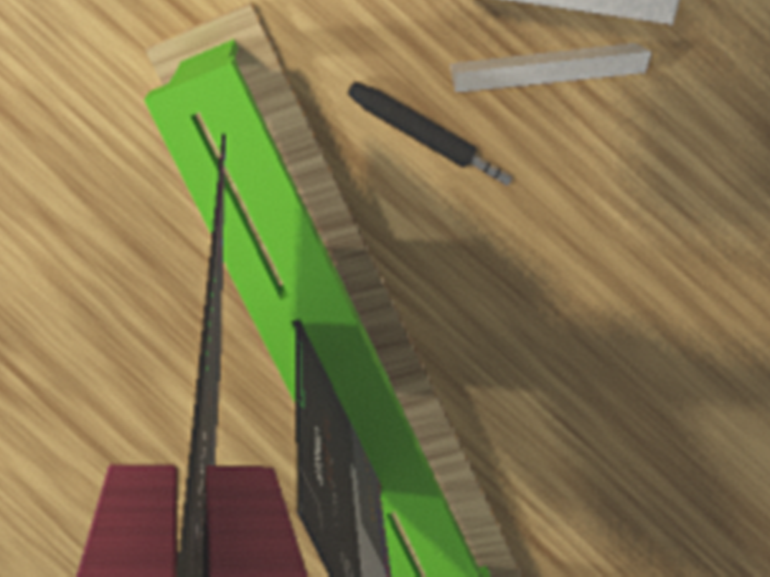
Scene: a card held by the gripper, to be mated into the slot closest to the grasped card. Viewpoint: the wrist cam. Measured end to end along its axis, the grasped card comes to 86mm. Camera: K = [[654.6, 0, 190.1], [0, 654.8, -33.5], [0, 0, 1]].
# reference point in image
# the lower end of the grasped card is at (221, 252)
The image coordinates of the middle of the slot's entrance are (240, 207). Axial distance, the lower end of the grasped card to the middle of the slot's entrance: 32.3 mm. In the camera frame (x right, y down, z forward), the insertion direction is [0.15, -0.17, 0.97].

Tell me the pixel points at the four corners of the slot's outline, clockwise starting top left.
(189, 115), (199, 111), (289, 297), (280, 300)
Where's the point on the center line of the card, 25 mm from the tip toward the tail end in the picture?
(215, 340)
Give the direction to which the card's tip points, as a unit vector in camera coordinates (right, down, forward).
[0.09, -0.19, 0.98]
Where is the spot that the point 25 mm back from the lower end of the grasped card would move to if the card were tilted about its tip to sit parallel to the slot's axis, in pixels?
(206, 336)
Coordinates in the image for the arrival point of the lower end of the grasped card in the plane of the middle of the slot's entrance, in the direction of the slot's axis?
(234, 178)
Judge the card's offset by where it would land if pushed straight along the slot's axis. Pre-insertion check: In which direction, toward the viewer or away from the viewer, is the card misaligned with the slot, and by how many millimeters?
Toward the viewer, 7.7 mm
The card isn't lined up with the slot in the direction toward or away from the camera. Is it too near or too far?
Too near
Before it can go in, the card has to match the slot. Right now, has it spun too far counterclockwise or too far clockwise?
clockwise
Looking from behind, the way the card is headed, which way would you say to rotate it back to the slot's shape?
Counterclockwise.
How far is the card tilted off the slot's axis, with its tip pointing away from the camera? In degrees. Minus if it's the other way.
-1
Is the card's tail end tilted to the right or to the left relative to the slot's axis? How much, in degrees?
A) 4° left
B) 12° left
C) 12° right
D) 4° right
D
